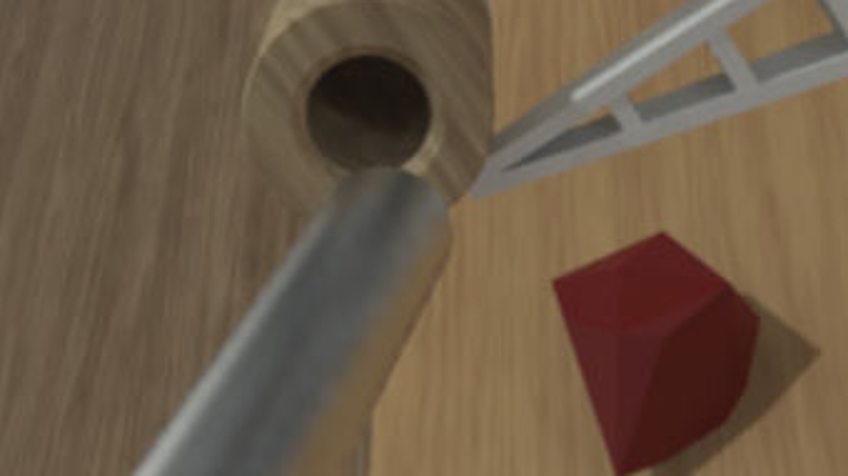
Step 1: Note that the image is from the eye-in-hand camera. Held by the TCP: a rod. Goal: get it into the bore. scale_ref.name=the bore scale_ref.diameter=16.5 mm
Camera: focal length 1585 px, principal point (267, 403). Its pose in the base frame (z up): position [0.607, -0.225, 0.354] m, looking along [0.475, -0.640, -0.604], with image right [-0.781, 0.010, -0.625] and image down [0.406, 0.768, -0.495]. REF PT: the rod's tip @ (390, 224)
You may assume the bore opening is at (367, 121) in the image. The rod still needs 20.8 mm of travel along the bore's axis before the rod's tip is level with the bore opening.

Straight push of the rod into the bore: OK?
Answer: No. Swing the rod's back end 11 degrees right, pivoting on its tip. Shift the rod 4.7 mm left and 4.7 mm closer to the camera. Then slide it straight in.

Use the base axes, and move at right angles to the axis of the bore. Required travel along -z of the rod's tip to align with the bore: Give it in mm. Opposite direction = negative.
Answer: -6.3

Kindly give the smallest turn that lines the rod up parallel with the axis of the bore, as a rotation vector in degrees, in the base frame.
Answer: [-6, -4, 8]

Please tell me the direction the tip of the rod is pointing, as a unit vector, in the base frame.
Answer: [-0.03, -0.89, -0.45]

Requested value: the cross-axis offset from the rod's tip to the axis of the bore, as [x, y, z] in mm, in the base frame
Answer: [0.3, -2.2, 6.3]

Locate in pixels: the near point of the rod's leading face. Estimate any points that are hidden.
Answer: (397, 177)

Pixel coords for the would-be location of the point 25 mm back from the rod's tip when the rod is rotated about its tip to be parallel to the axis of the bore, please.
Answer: (379, 319)

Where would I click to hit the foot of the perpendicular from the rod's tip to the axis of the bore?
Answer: (356, 182)

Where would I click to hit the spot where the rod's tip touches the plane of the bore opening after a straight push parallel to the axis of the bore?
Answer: (397, 159)

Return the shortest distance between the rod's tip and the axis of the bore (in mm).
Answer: 6.7
